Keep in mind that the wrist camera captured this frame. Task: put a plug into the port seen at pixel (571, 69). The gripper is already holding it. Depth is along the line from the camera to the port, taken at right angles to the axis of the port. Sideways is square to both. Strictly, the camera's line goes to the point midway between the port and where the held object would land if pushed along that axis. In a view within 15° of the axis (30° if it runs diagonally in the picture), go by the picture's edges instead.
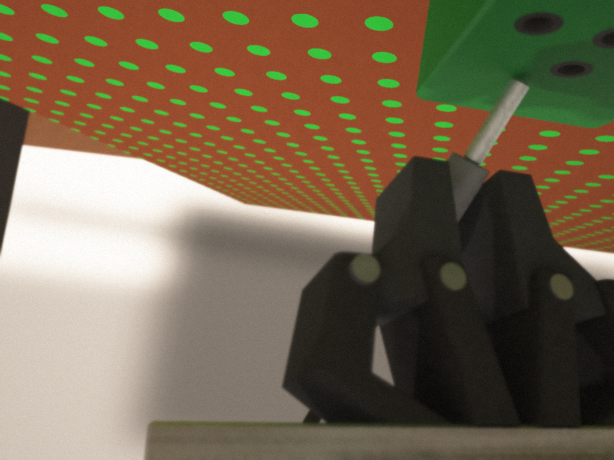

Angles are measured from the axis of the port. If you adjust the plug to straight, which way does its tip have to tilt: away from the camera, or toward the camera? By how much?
Away from the camera, 14.1 degrees
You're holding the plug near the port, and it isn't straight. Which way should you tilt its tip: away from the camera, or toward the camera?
away
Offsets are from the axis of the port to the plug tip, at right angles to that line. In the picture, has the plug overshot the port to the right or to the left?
It has overshot to the left.
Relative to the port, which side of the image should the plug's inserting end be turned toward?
Left
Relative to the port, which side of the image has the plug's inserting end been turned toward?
Right
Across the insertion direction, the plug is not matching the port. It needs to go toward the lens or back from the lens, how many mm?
Toward the lens, 3.0 mm.
